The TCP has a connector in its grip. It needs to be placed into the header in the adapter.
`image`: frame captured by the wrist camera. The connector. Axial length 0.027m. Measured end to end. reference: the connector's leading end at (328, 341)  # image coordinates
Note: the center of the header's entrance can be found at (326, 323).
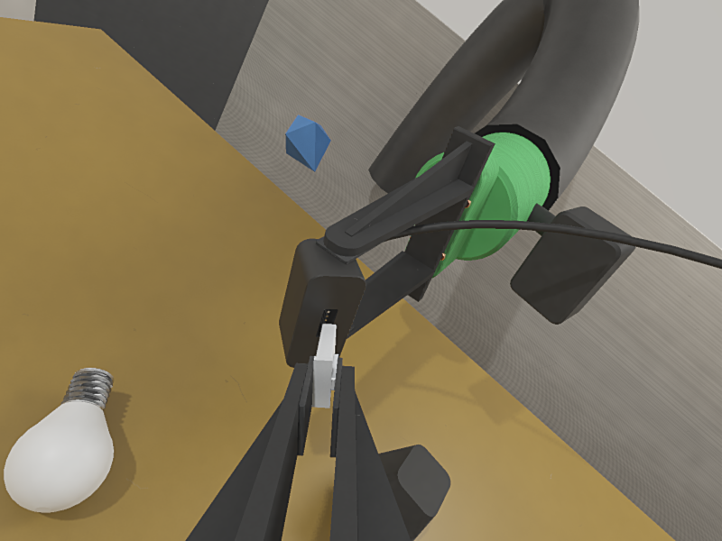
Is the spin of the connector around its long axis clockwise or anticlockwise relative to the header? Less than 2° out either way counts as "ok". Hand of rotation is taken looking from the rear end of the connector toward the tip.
anticlockwise
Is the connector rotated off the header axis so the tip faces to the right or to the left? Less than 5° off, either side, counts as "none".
right
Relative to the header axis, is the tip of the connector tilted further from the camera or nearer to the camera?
further
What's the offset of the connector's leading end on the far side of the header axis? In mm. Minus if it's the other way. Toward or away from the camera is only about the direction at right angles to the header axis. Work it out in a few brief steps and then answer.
Tip at (328, 341), header at (326, 323)
Gap along the axis ≈ 6.0 mm
Pushed straight in, it lands at (324, 328)
Its miss has a component of 4.4 px further from the camera
Scale that way ≈ 1.93 px/mm
Offset = 4.4 / 1.93 = 2.3 mm
Answer: 2.3
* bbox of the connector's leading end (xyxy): [320, 323, 336, 359]
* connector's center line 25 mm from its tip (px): (322, 381)
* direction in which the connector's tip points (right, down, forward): [0.00, -0.27, 0.96]
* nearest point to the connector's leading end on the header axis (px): (330, 336)
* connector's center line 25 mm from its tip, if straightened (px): (347, 406)
